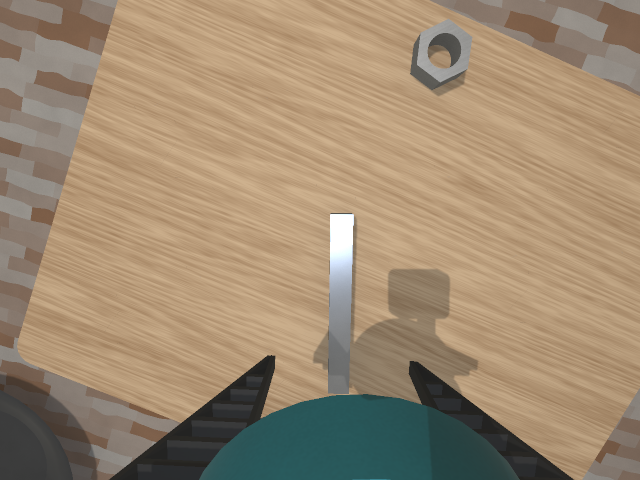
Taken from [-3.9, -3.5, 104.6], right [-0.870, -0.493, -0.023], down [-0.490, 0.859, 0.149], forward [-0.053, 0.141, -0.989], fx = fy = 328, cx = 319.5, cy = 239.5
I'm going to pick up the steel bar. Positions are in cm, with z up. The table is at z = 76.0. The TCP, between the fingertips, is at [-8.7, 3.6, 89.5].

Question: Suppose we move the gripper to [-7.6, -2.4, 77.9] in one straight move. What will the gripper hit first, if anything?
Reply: Nothing
